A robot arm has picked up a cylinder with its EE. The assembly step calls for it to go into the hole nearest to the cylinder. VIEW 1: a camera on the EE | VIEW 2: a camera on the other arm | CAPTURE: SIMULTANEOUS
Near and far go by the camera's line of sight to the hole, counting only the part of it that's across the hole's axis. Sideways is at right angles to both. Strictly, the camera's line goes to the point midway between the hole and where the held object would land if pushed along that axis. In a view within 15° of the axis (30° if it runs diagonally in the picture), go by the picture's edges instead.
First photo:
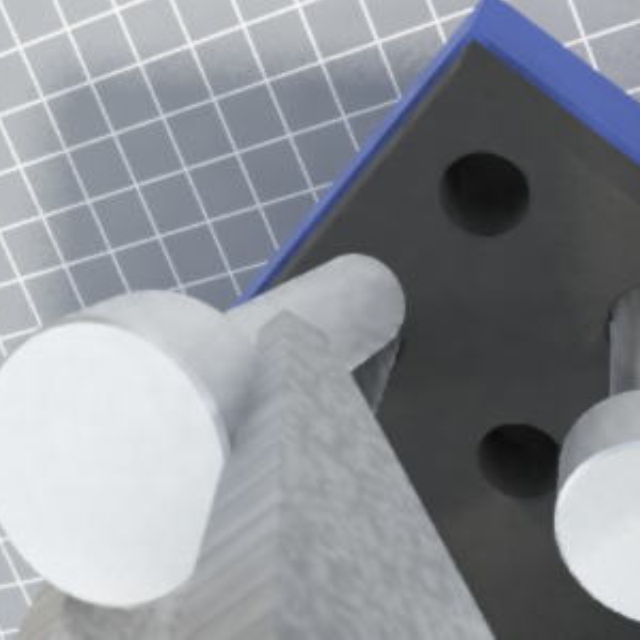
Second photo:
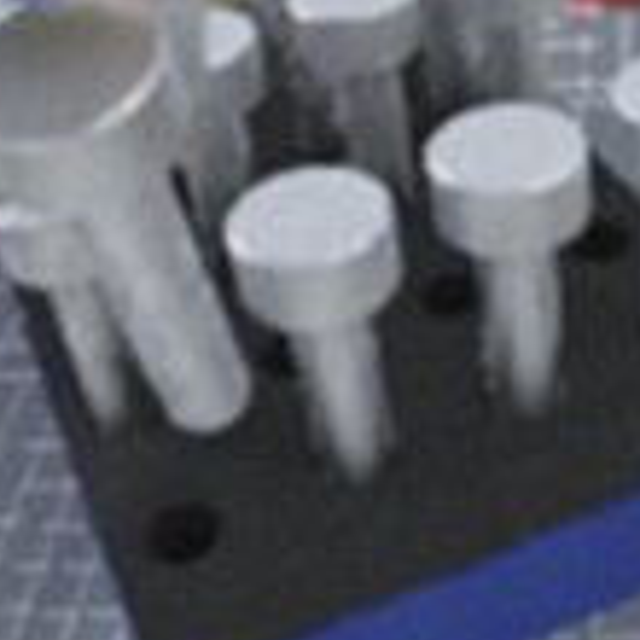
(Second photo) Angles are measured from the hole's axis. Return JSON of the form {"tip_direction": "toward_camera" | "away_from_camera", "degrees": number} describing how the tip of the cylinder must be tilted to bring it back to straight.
{"tip_direction": "toward_camera", "degrees": 14}
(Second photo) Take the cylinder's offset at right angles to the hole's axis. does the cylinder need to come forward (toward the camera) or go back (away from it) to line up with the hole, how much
back, 7.4 mm
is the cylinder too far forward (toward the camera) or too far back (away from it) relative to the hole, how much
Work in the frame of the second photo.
too far forward, 7.4 mm
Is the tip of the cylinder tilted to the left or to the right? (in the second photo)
The tip is tilted to the right.
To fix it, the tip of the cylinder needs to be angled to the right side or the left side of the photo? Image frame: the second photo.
It needs to be angled to the left side.
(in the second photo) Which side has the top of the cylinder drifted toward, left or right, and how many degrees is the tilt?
Left, 5°
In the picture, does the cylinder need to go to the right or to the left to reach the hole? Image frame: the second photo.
It needs to go to the left.
